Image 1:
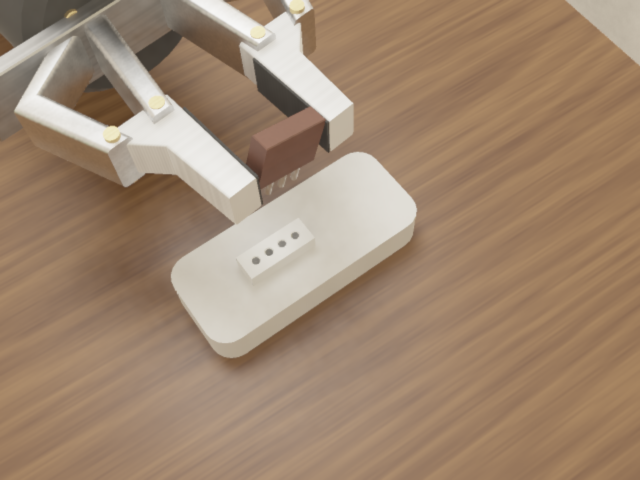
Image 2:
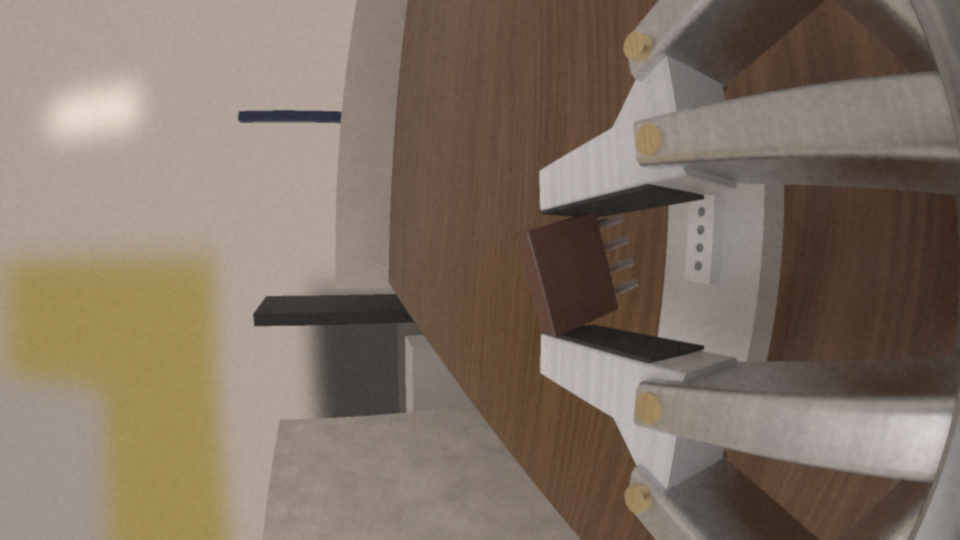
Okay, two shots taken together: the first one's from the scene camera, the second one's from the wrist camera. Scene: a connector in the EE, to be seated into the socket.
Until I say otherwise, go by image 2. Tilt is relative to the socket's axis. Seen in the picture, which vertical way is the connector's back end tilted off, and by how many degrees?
Down, 17°
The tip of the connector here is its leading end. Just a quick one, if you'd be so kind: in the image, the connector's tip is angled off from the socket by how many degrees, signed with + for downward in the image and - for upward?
-17°
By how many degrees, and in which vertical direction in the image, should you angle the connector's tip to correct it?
17° down
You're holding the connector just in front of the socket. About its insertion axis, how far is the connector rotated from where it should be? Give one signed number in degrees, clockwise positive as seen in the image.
-7°
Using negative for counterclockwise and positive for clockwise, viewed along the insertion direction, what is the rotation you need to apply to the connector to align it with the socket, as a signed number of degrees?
+7°
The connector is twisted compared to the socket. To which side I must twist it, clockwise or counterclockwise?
Clockwise
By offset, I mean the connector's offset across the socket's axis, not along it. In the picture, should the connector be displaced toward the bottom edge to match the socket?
No
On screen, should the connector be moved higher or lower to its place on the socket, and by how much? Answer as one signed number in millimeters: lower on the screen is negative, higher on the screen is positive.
+3.9 mm
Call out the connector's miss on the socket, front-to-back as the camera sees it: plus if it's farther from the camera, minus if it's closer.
-1.7 mm
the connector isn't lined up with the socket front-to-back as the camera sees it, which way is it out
forward, toward the camera
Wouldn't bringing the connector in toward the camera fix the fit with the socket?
No
